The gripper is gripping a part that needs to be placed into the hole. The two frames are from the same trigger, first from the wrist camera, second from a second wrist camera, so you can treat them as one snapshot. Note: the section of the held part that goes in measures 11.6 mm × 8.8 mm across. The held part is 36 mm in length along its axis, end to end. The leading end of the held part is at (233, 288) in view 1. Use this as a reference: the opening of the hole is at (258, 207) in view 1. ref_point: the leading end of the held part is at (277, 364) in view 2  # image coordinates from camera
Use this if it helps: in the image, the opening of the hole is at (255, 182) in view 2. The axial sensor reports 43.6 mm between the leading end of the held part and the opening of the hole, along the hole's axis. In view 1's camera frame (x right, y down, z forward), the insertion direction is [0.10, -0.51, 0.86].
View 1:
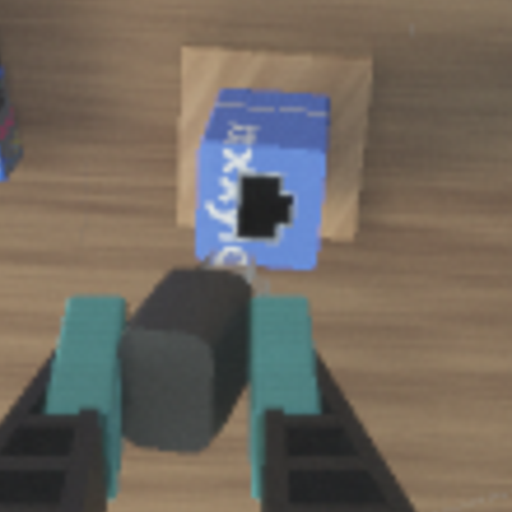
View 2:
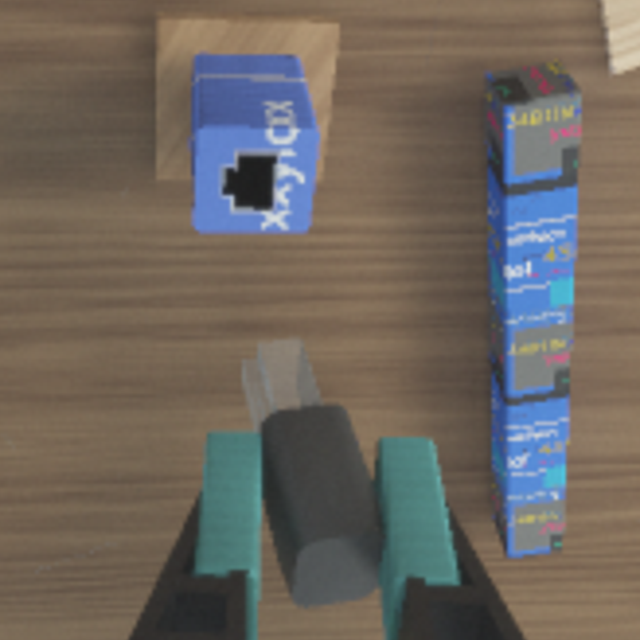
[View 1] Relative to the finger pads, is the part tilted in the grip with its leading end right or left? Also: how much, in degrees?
Right, 13°
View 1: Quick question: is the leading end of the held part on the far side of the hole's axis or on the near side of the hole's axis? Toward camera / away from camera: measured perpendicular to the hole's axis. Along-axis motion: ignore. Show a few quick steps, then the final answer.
View 1: leading end at (233, 288), hole at (258, 207)
View 2: leading end at (277, 364), hole at (255, 182)
Let g be the gap along the axis, d the offset away from view 1's camera, and s the offset to the right in view 1
s ≈ -1.3 mm
In view 1 it looks 12.1 mm out along the axis: 0.4 g + 0.92 d + 0.01 s = 12.1
In view 2 it looks 28.2 mm out along the axis: 0.54 g - 0.8 d - 0.26 s = 28.2
Solving: g = 43.2 mm, d = -5.6 mm
Final answer: Near side
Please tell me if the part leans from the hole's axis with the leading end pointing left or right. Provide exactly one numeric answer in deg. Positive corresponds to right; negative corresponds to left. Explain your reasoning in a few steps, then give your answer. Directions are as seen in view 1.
Leading end at (233, 288)
30 mm back along its center line: (177, 373)
If it were straight, that would be at (209, 397)
The difference has a component of 36.4 px left
At about 8.13 px/mm, that's 36.4 / 8.13 = 4.5 mm
Its rear end leans asin(4.5 / 30) = 9° that way, so its leading end points right
Final answer: 9
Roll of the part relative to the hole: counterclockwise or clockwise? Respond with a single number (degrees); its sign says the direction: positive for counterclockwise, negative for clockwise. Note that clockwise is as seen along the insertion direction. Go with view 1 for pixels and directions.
3
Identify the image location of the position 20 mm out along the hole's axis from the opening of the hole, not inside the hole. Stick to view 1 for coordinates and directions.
(249, 255)
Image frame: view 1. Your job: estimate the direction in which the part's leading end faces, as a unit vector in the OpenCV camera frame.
[0.23, -0.41, 0.89]
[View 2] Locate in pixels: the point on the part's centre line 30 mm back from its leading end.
(327, 533)
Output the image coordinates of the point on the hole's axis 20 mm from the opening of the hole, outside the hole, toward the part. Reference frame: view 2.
(263, 244)
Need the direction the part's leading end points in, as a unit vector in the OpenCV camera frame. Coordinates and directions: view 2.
[-0.18, -0.64, 0.75]
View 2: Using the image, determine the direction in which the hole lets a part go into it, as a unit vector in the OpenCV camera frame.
[-0.05, -0.57, 0.82]
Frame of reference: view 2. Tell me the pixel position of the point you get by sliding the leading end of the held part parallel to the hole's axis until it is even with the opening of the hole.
(255, 207)
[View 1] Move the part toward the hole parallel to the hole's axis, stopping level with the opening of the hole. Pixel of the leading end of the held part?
(257, 177)
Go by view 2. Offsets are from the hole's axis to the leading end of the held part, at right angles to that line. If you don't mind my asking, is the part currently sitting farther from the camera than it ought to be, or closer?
farther
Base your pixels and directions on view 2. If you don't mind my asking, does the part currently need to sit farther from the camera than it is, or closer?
closer
